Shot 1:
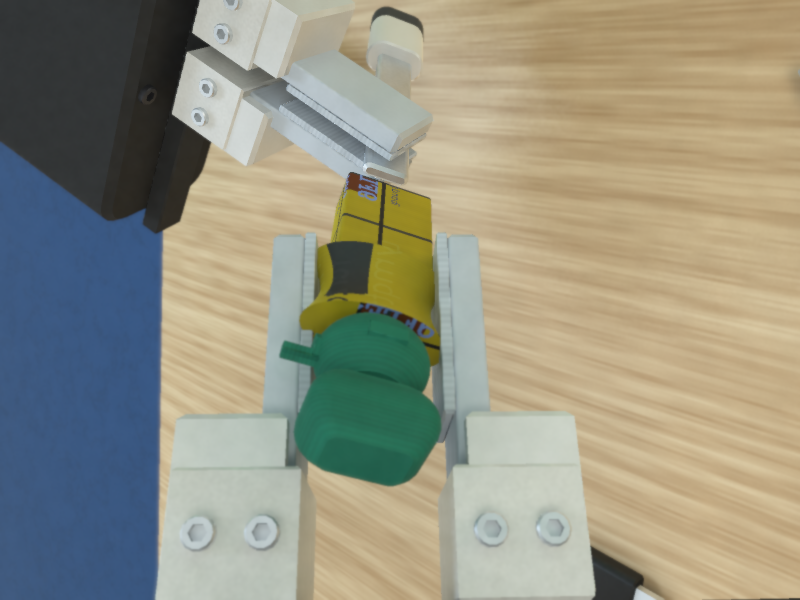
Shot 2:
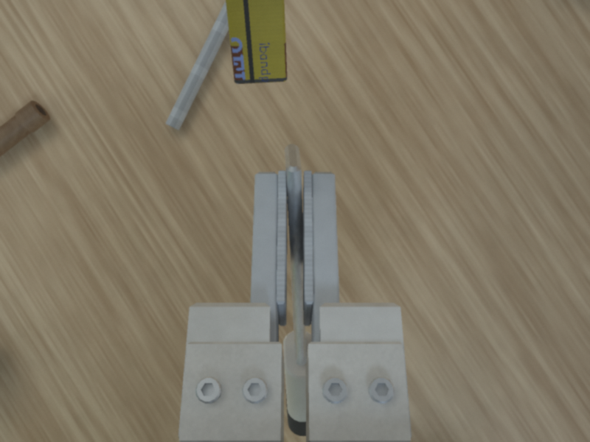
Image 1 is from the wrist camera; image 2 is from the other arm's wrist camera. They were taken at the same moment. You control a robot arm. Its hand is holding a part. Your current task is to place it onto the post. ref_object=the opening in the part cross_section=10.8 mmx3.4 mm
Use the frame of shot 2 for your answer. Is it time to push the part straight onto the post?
Not yet. Move the part 5.3 mm to the right and 1.5 mm further from the camera. Then guide it straight on.

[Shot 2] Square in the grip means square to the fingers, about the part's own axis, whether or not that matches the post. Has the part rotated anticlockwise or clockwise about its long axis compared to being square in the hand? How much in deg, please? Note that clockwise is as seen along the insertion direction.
Clockwise, 19 degrees

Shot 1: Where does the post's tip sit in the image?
(385, 175)

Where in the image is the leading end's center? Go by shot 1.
(383, 203)

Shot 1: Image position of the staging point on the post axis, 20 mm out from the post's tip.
(381, 225)

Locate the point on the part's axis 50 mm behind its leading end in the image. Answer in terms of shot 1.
(369, 394)

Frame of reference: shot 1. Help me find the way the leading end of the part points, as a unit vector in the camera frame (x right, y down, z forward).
[0.02, -0.63, 0.78]

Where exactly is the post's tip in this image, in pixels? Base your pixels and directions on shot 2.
(292, 154)

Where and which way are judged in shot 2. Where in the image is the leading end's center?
(260, 64)

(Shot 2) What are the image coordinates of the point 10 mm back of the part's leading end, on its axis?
(256, 7)

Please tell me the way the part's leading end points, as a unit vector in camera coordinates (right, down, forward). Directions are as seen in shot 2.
[0.03, 0.77, 0.64]

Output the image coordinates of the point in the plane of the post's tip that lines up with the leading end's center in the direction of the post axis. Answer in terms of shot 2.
(267, 160)

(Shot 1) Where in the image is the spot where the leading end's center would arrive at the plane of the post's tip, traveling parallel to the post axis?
(387, 153)

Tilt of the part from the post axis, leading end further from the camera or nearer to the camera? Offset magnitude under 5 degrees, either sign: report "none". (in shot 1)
none
